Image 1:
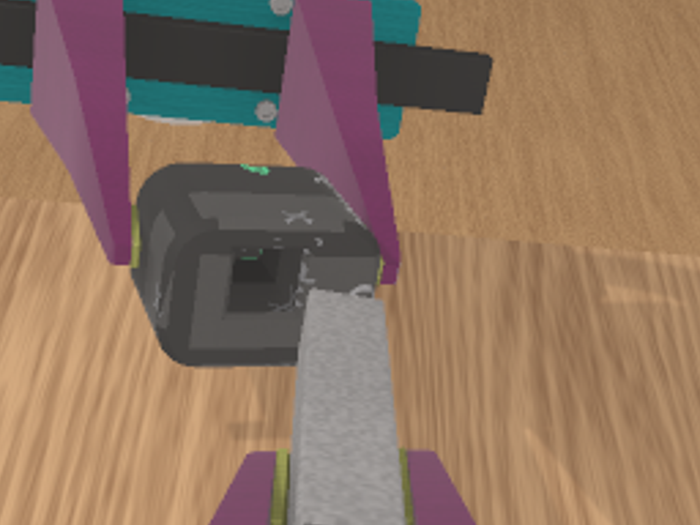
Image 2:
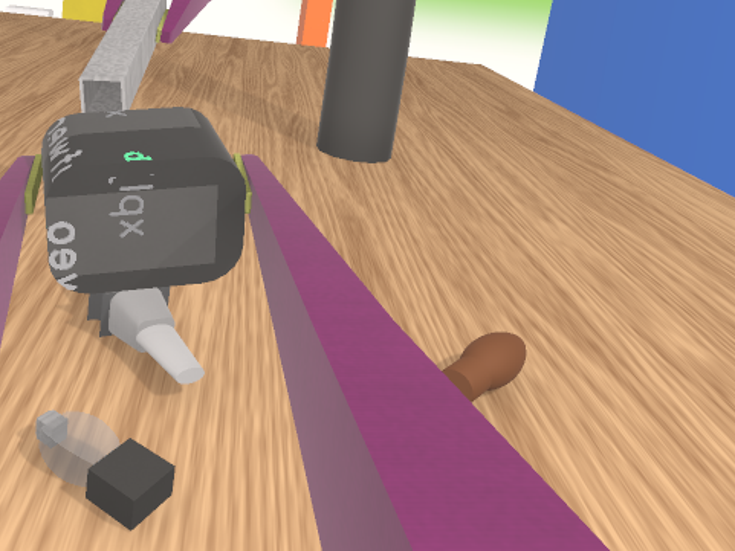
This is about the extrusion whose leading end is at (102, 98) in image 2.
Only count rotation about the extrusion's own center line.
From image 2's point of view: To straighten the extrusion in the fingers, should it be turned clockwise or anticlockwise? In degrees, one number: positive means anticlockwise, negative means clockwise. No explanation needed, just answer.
-10
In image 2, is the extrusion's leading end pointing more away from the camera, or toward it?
Toward
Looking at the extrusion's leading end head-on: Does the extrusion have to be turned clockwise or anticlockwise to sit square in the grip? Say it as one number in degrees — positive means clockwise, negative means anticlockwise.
10
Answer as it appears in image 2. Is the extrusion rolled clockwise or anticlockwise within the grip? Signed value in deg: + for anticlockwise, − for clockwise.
10
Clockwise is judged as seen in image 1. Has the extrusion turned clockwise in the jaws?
Yes
